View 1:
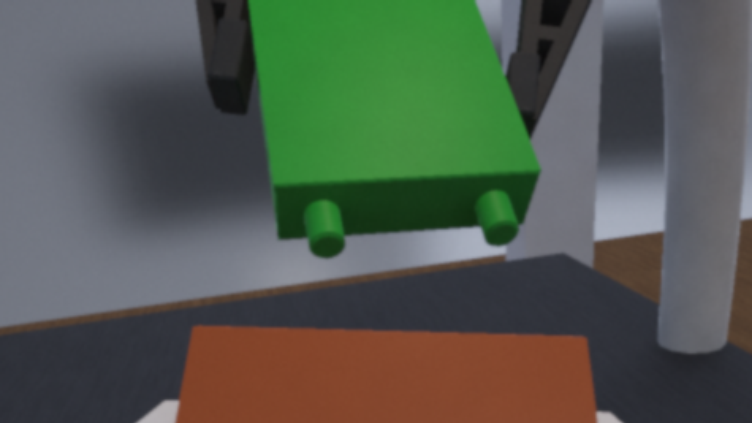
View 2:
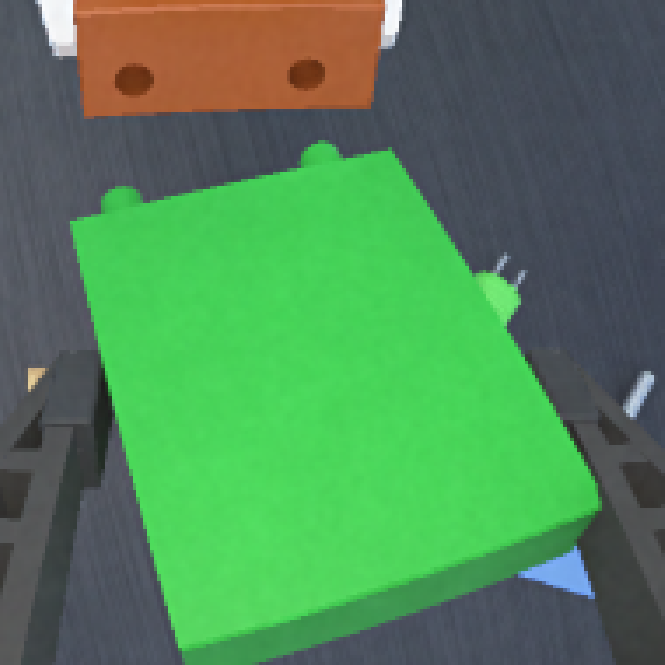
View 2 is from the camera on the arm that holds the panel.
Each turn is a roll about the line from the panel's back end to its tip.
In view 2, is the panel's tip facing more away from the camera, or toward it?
away
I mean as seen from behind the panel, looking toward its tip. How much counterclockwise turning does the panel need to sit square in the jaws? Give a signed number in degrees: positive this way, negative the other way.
-2.3
